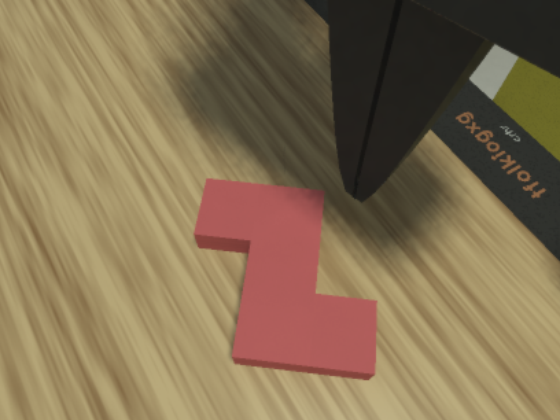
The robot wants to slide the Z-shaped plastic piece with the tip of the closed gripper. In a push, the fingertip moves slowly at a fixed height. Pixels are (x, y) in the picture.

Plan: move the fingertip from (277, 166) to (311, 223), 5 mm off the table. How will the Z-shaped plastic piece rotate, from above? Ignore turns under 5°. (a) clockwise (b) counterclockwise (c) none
a

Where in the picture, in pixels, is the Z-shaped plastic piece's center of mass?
(282, 272)

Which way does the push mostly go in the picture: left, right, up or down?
down
